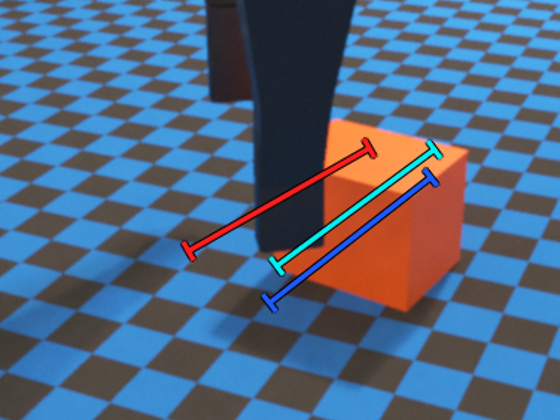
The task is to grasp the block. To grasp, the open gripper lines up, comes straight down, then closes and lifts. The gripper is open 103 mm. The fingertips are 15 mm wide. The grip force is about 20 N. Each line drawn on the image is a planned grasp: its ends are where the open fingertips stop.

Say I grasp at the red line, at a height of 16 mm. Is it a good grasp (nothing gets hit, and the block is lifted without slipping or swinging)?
No
